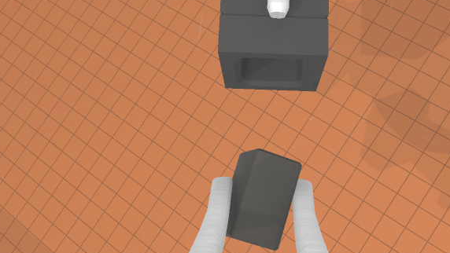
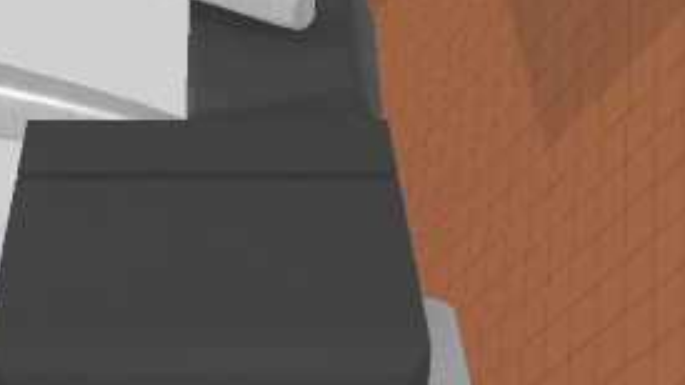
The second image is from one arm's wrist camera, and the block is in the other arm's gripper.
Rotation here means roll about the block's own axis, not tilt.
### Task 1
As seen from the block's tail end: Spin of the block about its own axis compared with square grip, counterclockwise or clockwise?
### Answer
Clockwise
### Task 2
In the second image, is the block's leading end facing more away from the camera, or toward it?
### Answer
Toward
